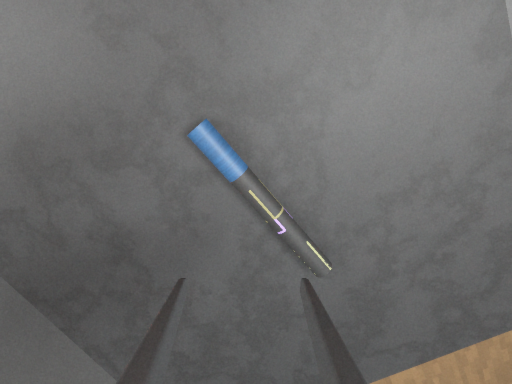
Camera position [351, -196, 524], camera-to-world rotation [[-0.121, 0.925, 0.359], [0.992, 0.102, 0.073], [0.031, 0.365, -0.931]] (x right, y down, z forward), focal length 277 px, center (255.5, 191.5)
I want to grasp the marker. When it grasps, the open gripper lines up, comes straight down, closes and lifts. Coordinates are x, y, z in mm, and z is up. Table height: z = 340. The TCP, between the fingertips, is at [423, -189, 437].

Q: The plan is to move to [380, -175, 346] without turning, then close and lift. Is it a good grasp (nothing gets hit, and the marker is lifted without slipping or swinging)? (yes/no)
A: no

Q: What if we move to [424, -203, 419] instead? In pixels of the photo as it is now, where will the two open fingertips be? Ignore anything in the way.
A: [161, 255] and [261, 256]

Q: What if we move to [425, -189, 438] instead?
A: [186, 290] and [300, 290]

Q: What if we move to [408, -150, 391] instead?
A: [278, 208] and [360, 209]

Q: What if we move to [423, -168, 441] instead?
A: [241, 295] and [355, 295]

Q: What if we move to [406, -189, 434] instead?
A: [190, 241] and [307, 242]

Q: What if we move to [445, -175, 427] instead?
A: [220, 311] and [316, 311]

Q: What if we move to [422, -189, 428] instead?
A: [191, 269] and [297, 269]
